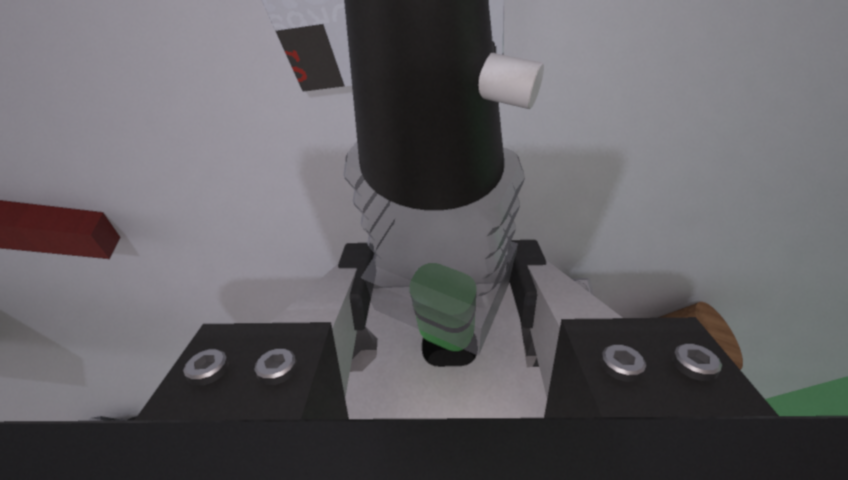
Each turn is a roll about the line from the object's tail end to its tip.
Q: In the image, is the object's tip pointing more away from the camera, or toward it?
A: away
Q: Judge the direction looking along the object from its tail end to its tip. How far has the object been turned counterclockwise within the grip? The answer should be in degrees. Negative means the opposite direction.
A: -26
